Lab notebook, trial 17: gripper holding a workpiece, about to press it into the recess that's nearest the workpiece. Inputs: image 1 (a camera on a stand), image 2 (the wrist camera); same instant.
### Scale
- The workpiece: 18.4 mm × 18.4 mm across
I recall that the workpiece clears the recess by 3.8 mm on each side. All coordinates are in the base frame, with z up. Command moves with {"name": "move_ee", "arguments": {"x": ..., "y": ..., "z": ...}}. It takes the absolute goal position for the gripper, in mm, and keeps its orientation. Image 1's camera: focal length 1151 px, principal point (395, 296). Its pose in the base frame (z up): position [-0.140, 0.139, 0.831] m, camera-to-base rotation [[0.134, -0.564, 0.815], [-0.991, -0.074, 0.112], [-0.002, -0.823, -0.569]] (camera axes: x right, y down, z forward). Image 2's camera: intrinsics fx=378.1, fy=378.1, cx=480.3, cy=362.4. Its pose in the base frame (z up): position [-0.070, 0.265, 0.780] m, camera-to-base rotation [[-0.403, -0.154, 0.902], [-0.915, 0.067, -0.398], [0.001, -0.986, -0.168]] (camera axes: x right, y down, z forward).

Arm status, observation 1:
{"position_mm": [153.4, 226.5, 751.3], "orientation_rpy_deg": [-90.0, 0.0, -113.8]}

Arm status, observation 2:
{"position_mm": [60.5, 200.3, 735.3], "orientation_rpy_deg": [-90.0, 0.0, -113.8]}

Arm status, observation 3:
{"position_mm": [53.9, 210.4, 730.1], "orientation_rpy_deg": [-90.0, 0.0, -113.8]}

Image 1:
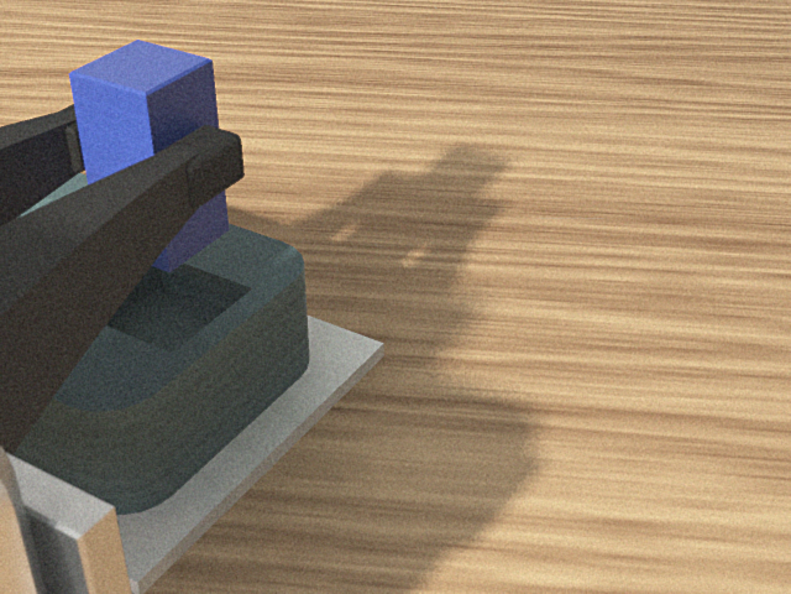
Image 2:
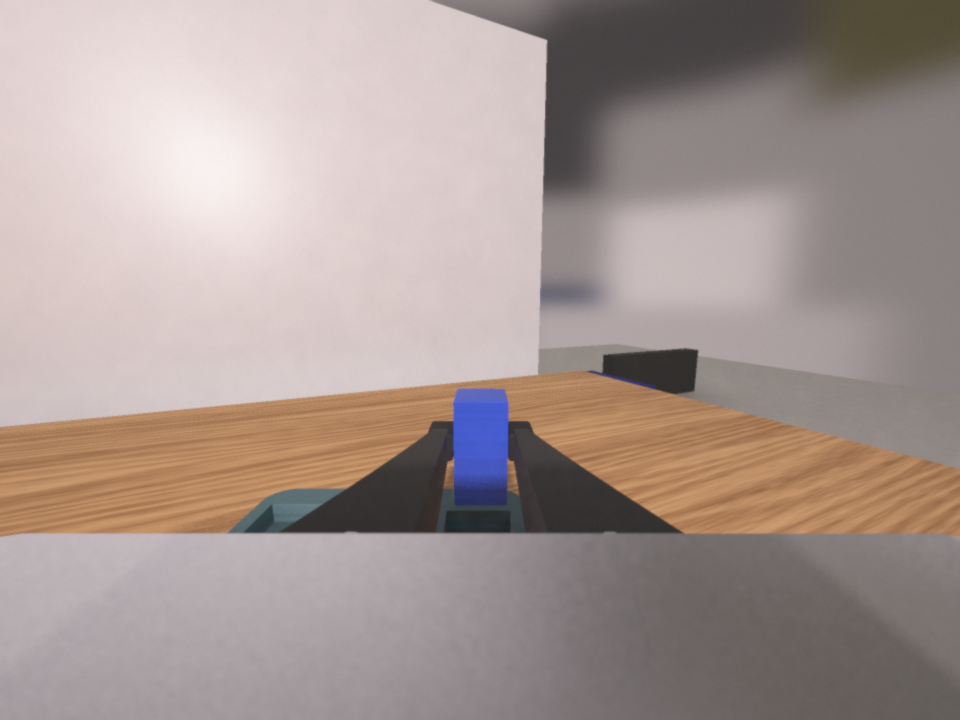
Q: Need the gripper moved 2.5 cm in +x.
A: {"name": "move_ee", "arguments": {"x": 78.9, "y": 210.4, "z": 730.1}}
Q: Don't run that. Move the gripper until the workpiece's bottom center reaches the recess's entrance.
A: {"name": "move_ee", "arguments": {"x": 52.8, "y": 211.8, "z": 715.9}}
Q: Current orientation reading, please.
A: [-90.0, 0.0, -113.8]
